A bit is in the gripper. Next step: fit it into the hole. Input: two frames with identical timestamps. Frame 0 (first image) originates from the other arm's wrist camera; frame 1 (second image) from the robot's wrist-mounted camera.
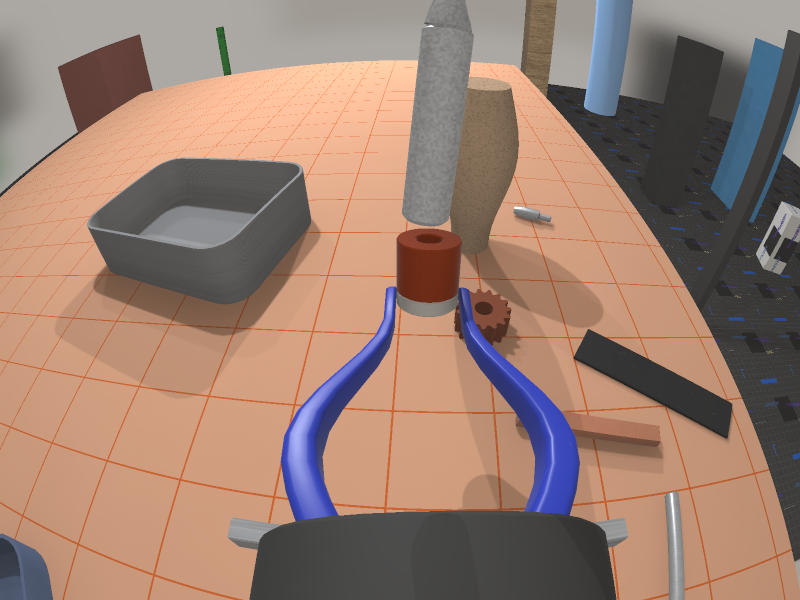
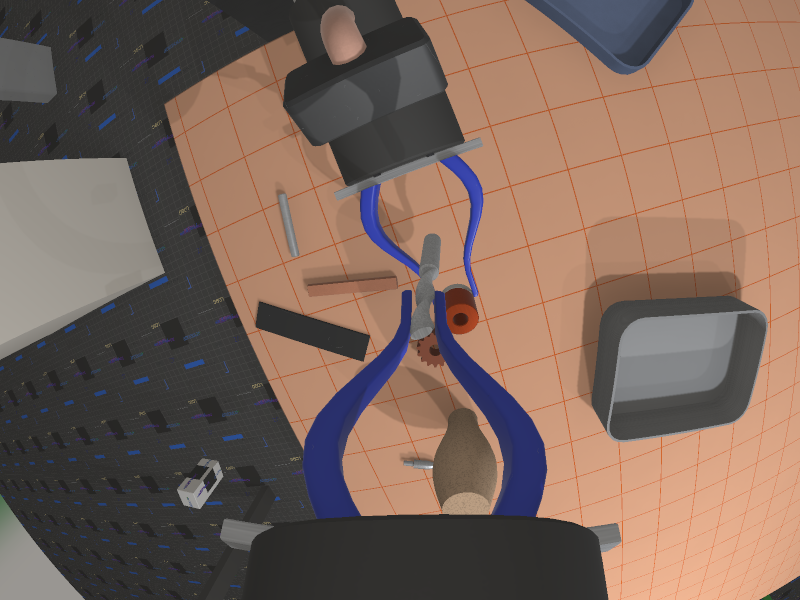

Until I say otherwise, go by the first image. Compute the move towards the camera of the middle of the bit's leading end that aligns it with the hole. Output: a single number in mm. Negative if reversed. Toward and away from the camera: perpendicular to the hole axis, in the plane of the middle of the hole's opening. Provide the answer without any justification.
-69.2
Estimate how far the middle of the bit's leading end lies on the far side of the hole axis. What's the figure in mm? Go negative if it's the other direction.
-69.2
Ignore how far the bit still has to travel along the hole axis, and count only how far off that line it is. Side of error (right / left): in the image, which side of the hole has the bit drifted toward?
Left
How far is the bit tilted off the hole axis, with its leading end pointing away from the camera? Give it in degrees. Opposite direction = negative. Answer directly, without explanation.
0
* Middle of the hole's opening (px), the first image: (429, 238)
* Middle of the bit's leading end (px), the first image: (424, 219)
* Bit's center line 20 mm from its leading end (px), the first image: (438, 108)
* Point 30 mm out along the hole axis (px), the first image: (431, 155)
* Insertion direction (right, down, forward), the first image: [0.00, 0.88, 0.48]
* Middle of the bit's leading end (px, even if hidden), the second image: (432, 240)
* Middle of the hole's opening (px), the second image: (460, 319)
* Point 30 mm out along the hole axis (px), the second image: (465, 348)
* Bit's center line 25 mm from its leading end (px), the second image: (429, 263)
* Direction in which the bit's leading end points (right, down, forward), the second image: [0.12, -0.54, 0.83]
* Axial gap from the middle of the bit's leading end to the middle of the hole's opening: 28.5 mm
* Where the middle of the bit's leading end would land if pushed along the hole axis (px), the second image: (430, 220)
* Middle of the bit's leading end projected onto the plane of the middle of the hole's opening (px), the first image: (420, 350)
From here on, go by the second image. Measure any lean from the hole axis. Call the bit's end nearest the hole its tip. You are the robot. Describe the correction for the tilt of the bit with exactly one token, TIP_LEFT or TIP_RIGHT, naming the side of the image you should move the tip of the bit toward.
TIP_LEFT
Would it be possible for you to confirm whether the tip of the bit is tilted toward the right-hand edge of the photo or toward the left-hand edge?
It is tilted toward the right-hand edge.
